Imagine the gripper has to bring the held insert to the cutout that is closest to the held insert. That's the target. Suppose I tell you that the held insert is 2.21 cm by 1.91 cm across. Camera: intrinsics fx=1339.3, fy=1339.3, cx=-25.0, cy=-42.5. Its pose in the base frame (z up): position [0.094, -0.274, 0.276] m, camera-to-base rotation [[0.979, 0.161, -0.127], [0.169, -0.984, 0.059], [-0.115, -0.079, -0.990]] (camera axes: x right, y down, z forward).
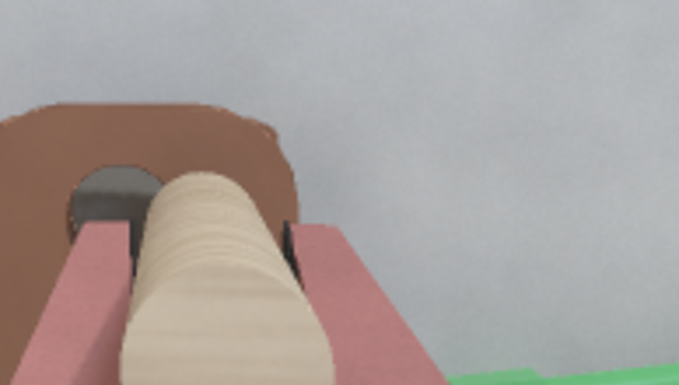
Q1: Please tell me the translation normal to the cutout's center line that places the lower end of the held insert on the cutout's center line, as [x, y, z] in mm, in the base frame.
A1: [-13.5, -2.2, 0.0]
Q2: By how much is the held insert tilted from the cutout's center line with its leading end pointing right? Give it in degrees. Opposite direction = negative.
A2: 2
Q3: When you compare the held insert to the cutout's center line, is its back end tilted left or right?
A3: Left
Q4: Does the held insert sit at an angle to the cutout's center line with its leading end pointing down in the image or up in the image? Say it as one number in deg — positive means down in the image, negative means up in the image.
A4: 0
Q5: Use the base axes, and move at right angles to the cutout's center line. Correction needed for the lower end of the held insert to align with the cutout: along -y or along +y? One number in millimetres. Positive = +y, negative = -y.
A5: -2.2
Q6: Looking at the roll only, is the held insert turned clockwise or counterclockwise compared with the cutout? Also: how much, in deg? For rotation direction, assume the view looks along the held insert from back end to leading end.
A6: 0°
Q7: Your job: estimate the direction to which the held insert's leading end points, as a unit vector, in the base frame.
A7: [0.03, 0.01, -1.00]
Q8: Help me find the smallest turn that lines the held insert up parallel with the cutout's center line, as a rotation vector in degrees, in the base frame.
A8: [0, 2, 0]
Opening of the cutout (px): (121, 222)
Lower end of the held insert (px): (203, 229)
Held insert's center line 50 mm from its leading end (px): (210, 275)
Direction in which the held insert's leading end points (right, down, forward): [0.15, 0.08, 0.99]
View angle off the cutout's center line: 7°
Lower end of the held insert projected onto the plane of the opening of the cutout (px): (200, 224)
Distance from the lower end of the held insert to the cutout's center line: 13.6 mm
